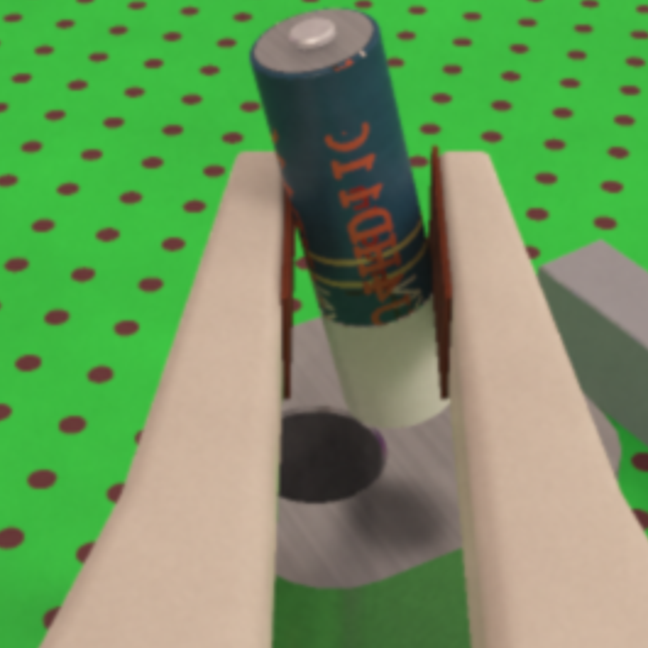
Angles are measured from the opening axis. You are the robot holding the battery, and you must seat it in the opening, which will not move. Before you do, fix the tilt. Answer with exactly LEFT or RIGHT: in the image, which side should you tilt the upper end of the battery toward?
RIGHT

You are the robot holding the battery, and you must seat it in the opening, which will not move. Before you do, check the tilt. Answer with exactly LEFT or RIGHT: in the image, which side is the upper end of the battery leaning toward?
LEFT

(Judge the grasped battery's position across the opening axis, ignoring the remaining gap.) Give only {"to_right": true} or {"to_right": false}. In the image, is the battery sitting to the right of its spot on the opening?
{"to_right": true}
